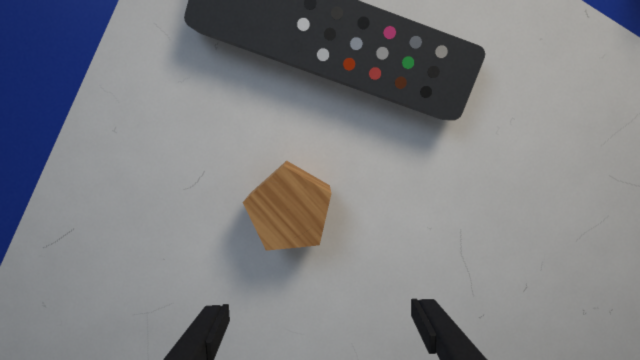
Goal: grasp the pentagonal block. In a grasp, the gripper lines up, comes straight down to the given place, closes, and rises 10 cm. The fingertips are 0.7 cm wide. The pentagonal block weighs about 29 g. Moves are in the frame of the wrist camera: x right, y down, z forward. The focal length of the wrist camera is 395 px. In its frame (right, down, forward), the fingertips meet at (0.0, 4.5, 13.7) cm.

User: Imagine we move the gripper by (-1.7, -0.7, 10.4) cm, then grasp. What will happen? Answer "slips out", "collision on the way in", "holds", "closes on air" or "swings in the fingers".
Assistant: holds

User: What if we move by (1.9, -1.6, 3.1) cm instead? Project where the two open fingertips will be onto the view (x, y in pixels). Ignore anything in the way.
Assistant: (291, 250) and (438, 246)

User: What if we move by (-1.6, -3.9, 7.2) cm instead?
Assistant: (229, 192) and (348, 189)

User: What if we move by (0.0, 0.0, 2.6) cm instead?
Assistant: (244, 291) and (396, 286)

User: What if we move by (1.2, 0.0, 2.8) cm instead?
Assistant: (274, 290) and (425, 285)
